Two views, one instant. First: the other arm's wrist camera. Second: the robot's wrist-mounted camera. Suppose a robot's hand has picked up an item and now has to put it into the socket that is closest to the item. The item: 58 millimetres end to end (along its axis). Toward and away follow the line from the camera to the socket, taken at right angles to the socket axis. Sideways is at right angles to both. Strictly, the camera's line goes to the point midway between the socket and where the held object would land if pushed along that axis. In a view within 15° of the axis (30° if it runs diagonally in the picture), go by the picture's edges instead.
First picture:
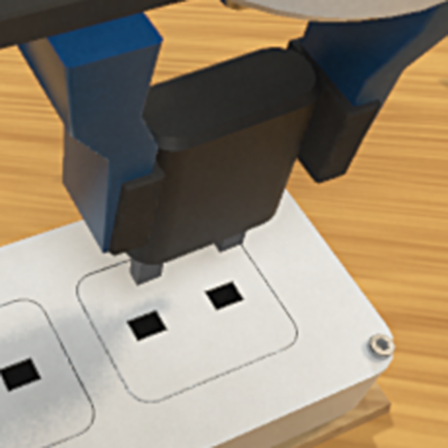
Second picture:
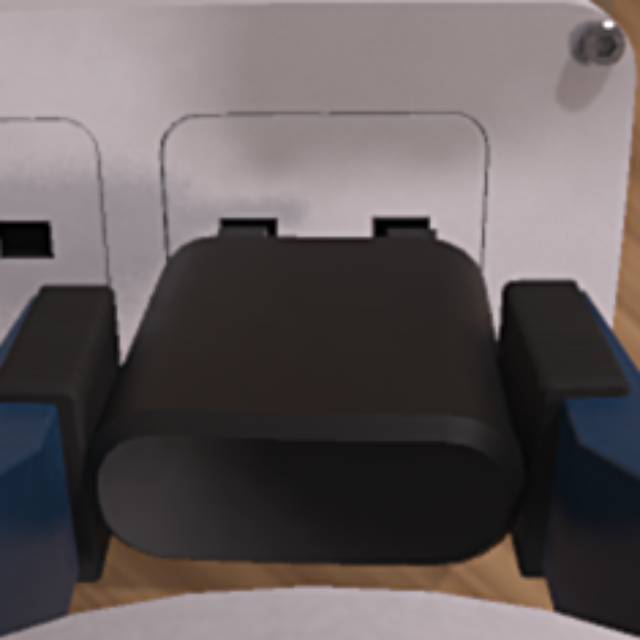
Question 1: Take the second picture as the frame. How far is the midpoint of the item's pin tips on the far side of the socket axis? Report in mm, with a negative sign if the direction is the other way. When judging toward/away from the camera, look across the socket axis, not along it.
-5.6

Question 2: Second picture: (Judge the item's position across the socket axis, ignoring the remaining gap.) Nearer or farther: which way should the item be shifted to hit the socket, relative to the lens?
Farther

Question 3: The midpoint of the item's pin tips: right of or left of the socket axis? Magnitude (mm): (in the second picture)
0.3 mm right

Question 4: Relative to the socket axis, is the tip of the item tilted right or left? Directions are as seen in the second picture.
Right

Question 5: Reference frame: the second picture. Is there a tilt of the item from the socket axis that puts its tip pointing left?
No
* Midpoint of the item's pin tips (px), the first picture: (186, 259)
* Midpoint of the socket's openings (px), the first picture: (186, 310)
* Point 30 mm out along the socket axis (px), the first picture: (211, 240)
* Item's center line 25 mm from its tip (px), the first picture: (201, 196)
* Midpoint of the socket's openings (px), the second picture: (325, 236)
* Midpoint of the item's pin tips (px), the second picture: (327, 240)
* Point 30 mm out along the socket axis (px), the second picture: (329, 332)
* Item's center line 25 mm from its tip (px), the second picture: (318, 328)
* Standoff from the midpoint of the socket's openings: 14.8 mm
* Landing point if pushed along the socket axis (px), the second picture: (325, 200)
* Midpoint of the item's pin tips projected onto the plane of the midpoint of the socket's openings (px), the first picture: (175, 292)

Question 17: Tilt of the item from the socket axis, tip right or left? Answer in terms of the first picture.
Right
